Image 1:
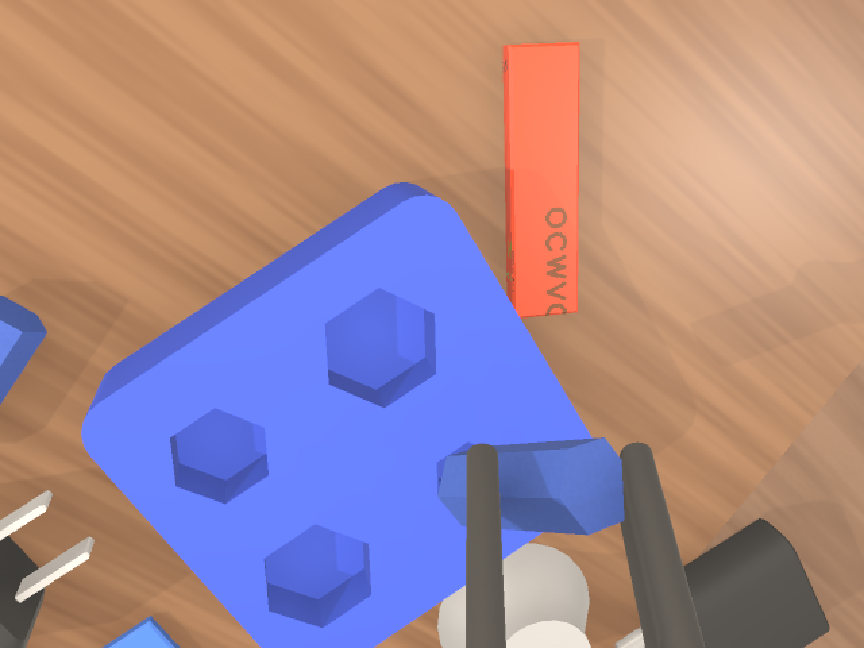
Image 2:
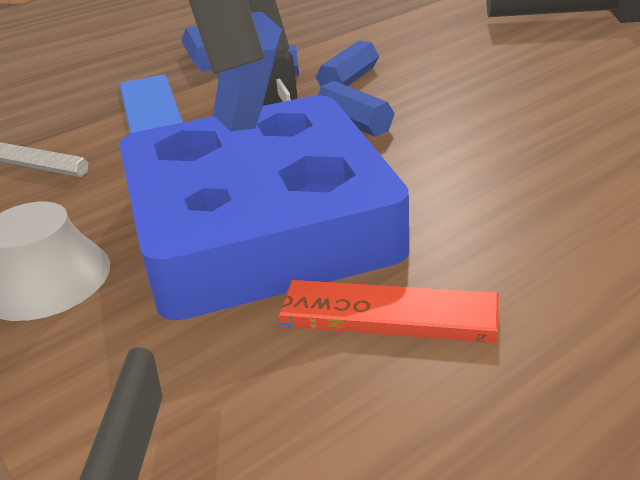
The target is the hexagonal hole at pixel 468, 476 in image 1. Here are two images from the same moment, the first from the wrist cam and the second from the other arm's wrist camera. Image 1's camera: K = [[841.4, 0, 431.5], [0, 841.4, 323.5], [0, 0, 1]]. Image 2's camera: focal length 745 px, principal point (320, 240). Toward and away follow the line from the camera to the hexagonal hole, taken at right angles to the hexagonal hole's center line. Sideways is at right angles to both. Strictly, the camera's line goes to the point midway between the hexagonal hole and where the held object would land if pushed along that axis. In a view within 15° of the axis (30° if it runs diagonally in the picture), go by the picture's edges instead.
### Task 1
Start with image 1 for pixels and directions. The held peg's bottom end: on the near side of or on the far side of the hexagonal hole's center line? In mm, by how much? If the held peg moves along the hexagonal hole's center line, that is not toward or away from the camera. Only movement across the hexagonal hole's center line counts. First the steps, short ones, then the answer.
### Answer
Image 1: tip at (470, 486), hexagonal hole at (468, 476)
Image 2: tip at (237, 112), hexagonal hole at (207, 198)
Let g be the gap along the axis, d the offset away from image 1's camera, and s the offset to the right in image 1
s ≈ -0.6 mm
In image 1 it looks 1.6 mm out along the axis: 0.51 g + 0.86 d = 1.6
In image 2 it looks 21.7 mm out along the axis: 0.86 g - 0.01 d - 0.5 s = 21.7
Solving: g = 24.7 mm, d = -12.8 mm
So: Near side, 12.8 mm

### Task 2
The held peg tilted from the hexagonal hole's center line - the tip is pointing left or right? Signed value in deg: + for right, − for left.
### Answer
-29

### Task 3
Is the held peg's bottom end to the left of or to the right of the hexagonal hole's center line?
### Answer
Left

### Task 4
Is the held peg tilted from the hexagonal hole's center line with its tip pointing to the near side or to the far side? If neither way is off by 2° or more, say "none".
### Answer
Far side

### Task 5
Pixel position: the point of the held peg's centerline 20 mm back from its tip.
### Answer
(545, 485)

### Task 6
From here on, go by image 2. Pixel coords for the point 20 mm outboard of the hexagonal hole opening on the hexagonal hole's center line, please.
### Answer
(195, 136)

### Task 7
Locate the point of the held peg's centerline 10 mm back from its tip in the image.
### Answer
(242, 88)

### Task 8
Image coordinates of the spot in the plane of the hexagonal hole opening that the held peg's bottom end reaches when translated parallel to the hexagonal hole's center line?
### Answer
(249, 189)

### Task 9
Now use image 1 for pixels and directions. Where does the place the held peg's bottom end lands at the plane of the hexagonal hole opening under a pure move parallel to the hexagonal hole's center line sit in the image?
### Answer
(438, 429)

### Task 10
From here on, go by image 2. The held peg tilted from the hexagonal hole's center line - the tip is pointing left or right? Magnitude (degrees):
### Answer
Left, 12°

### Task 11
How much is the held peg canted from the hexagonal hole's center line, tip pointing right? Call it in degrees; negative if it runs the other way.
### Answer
-12

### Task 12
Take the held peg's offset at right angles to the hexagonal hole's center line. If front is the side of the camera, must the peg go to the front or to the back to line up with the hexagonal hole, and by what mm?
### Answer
To the front, 1.2 mm.

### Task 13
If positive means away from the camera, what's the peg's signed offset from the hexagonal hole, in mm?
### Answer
+1.2 mm
